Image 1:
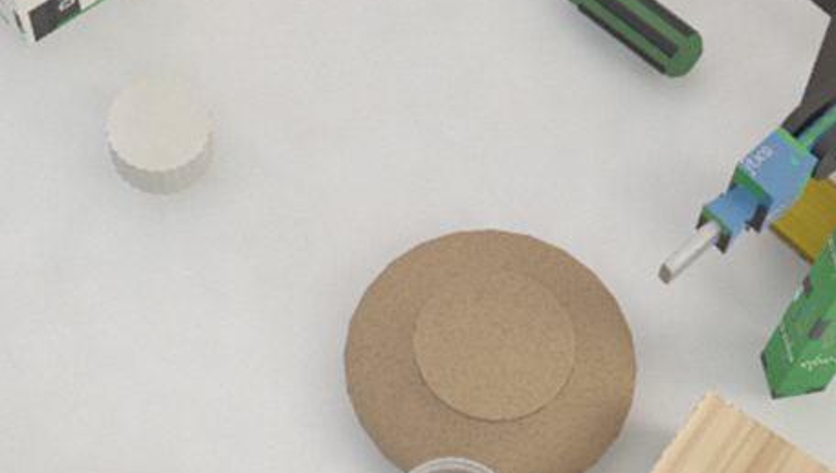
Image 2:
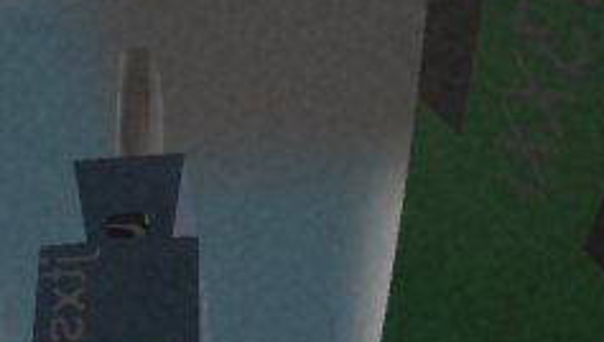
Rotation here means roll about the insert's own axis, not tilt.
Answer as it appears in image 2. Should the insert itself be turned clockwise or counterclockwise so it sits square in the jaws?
Clockwise

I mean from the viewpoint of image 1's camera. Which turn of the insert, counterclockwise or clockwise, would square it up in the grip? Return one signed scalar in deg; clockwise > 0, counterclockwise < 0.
-7.8

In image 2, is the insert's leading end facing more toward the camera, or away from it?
Away

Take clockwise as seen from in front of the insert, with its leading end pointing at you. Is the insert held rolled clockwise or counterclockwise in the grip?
Clockwise
